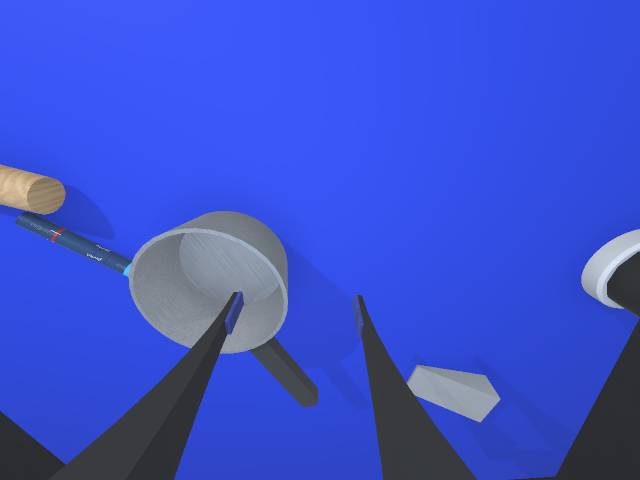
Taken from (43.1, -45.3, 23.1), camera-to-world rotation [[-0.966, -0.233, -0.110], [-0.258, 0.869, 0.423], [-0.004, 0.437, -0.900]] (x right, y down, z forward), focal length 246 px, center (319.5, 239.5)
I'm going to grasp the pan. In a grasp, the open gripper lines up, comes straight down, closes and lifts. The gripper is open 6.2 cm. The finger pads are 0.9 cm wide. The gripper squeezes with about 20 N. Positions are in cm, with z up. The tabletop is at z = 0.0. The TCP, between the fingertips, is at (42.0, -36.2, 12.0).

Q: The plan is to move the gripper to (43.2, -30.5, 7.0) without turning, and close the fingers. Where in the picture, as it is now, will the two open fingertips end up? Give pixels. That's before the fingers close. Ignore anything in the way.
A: (236, 307) and (310, 309)

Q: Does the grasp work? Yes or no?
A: No
